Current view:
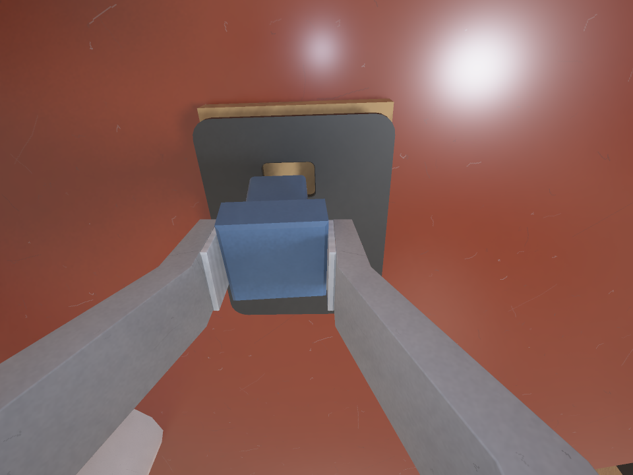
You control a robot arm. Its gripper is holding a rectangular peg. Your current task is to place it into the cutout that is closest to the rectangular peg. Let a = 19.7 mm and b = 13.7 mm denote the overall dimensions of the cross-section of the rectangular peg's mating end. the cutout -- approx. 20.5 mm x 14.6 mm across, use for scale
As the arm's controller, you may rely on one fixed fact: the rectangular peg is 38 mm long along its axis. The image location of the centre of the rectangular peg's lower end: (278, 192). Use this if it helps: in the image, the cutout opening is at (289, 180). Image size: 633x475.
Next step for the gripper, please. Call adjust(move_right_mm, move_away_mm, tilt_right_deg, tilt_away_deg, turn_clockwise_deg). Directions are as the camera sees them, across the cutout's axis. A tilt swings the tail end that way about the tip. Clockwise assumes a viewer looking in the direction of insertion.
adjust(2.5, -0.4, -7, -6, -2)
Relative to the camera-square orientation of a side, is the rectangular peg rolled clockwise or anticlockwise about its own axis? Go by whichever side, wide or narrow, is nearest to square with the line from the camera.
Anticlockwise
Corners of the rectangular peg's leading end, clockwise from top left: (249, 176), (305, 174), (306, 207), (253, 209)
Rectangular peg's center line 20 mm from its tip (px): (277, 225)
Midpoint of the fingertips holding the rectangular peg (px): (277, 247)
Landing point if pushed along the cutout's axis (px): (282, 179)
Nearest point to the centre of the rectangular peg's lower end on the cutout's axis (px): (285, 193)
